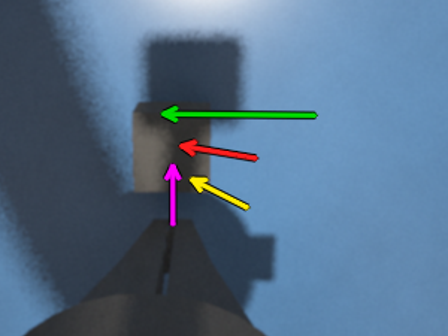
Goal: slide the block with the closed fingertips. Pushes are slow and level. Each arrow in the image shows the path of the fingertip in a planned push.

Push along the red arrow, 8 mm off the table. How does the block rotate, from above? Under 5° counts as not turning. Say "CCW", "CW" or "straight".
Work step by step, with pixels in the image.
The push goes from (255, 158) to (182, 145).
In the image, it goes mostly left.
The center of mass is at (173, 145).
The push's line passes through the center of mass.
Pushing left, through the center of mass, slides it with almost no turn.
Answer: straight
